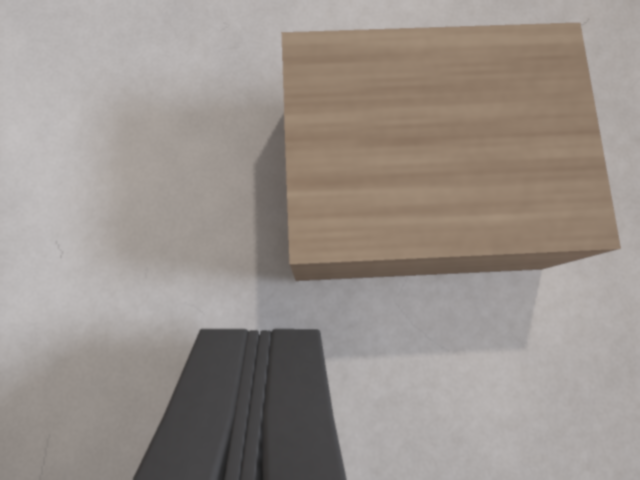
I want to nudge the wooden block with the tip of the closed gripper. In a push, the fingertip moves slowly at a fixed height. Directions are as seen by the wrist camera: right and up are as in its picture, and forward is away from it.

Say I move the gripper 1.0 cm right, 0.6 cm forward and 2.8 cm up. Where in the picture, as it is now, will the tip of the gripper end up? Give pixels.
[312, 232]

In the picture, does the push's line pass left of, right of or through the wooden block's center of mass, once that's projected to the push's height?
Left of it

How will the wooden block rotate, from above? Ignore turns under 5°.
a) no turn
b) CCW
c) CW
c

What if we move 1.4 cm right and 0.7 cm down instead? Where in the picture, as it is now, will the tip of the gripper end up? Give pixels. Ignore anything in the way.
[333, 402]
